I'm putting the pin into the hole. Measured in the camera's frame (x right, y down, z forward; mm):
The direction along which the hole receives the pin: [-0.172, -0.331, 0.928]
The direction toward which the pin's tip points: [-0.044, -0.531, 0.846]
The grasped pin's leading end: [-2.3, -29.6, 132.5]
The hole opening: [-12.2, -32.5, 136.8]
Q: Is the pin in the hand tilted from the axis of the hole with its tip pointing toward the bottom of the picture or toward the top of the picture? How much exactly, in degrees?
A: 12° up

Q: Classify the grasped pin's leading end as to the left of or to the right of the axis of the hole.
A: Right

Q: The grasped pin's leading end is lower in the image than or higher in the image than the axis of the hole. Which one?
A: Lower

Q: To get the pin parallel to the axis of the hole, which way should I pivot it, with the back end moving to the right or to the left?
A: Right
